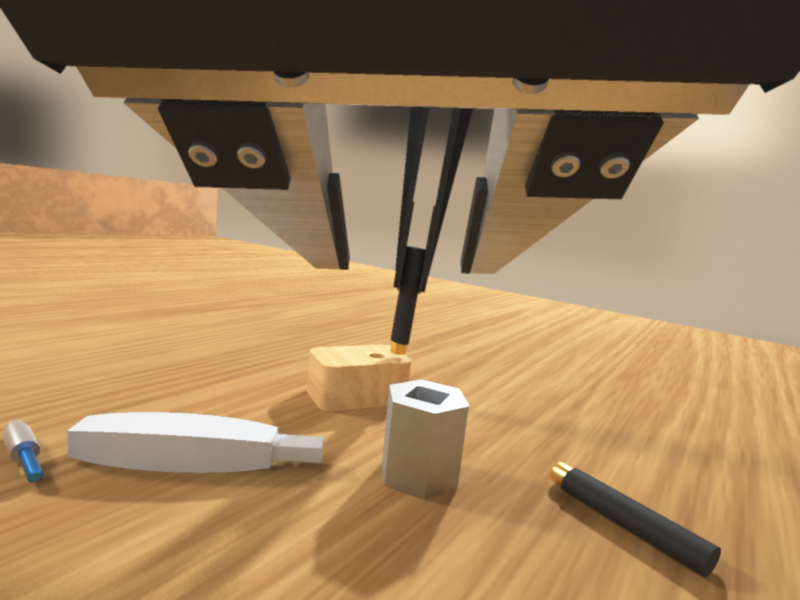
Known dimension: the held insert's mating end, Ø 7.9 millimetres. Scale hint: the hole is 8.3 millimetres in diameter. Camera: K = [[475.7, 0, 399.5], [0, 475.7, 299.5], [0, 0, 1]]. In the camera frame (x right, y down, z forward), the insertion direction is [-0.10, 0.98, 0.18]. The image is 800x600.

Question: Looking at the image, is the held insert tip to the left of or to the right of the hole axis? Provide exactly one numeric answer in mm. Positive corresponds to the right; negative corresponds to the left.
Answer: 9.9

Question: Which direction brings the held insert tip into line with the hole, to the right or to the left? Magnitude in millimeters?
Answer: Left, 9.9 mm

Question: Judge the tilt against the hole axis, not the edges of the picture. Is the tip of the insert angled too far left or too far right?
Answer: Too far left

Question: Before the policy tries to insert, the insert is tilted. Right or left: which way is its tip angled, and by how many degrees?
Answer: Left, 4 degrees

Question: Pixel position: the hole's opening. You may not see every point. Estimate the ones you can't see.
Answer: (377, 356)

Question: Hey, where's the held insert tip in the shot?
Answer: (397, 352)

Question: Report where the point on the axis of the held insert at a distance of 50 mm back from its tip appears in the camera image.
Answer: (415, 253)

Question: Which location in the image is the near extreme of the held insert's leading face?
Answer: (397, 354)

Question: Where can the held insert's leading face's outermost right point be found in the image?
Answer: (405, 353)

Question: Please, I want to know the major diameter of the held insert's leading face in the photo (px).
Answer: 16 px

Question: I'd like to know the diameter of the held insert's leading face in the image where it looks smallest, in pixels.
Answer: 5 px

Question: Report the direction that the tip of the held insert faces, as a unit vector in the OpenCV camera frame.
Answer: [-0.17, 0.97, 0.18]

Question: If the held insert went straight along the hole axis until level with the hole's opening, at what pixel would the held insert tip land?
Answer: (397, 357)

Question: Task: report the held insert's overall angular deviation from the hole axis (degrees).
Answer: 4 deg
